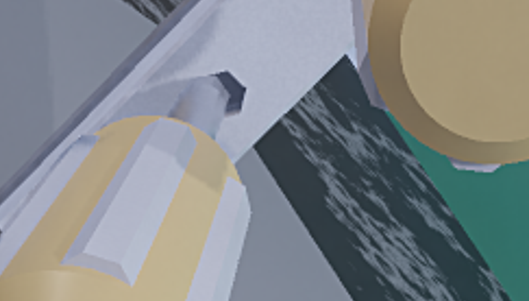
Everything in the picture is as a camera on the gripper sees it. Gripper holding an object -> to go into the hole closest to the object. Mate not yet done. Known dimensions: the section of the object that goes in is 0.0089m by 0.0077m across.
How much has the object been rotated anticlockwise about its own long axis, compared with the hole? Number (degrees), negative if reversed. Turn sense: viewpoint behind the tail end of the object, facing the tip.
-10

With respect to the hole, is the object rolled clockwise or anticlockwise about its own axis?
Clockwise

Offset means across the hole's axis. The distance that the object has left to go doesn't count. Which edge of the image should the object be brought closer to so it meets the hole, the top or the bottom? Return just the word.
bottom

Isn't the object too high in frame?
Yes

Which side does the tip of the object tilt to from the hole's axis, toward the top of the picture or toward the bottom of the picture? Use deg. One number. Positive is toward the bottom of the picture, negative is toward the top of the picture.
2

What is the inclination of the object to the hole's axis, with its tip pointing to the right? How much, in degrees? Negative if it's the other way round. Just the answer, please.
1
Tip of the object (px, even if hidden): [205, 96]
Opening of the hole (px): [221, 95]
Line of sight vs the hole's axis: 13 deg
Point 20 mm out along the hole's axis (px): [213, 121]
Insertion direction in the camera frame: [0.02, -0.29, 0.96]

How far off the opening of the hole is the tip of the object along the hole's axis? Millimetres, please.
Can't tell exactly when looking along the axis: probably 0 to 9 mm. A look from the side would settle it.
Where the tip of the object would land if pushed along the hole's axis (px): [207, 91]
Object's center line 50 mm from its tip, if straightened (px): [182, 171]
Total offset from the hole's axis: 3 mm
